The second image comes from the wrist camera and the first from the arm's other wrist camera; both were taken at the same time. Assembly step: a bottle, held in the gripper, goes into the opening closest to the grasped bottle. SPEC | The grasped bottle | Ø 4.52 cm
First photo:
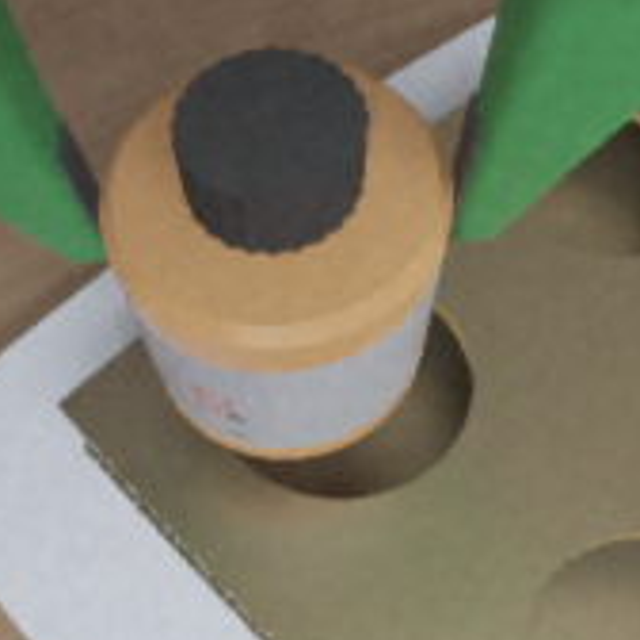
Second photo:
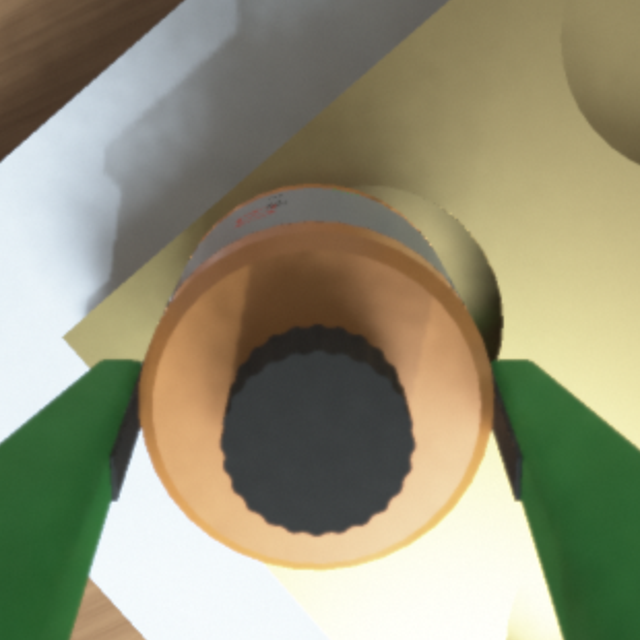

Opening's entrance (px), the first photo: x=341, y=374
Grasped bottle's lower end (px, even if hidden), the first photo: x=288, y=334
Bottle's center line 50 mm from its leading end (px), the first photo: x=272, y=160
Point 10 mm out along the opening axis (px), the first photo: x=341, y=345
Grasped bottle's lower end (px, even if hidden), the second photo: x=314, y=318
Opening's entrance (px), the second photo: x=365, y=323
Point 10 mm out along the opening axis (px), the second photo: x=368, y=332
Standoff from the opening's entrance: 10 mm
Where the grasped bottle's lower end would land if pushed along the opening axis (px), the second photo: x=313, y=310
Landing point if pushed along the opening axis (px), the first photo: x=291, y=365

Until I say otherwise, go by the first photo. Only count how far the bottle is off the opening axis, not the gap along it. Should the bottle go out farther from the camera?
No

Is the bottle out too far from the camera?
Yes

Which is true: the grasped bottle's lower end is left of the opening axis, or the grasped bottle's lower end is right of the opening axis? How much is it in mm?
Left, 9 mm

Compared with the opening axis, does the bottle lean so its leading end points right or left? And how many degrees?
0°

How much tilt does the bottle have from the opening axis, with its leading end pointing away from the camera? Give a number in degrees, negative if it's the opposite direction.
7

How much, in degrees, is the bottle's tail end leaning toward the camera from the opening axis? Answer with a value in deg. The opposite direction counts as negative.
7

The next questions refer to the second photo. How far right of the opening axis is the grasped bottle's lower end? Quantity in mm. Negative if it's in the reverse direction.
-9

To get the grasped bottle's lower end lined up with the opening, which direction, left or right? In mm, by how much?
Right, 9 mm
